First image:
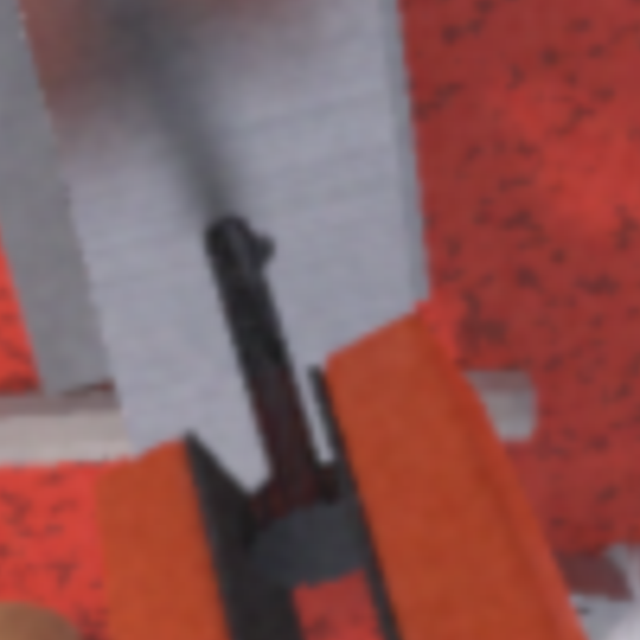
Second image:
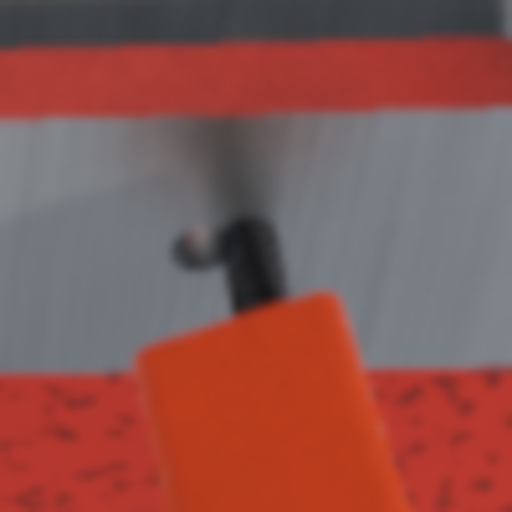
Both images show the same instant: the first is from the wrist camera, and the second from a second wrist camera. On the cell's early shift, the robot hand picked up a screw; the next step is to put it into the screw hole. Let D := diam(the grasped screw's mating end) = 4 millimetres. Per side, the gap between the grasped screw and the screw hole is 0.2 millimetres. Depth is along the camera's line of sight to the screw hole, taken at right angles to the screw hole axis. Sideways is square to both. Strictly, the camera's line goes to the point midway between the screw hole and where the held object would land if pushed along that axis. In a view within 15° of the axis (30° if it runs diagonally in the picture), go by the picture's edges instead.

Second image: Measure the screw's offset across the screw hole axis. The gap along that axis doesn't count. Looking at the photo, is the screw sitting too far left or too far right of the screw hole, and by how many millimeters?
Too far right, 3 mm
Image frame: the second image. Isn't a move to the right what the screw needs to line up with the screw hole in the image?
No
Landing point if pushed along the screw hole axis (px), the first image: (225, 231)
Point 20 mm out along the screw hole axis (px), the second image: (240, 460)
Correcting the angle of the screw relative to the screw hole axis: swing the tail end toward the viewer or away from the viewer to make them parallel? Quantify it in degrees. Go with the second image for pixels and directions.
Away, 0.8 degrees
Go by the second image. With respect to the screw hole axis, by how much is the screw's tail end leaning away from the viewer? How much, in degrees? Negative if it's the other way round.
-0.8
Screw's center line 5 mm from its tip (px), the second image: (256, 285)
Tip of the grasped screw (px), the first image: (226, 232)
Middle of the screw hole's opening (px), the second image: (202, 249)
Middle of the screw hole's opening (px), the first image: (248, 252)
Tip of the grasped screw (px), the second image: (247, 235)
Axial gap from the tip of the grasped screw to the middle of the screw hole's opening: 0.000 m
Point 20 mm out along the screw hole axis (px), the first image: (311, 452)
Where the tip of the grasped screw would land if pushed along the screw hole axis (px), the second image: (247, 234)
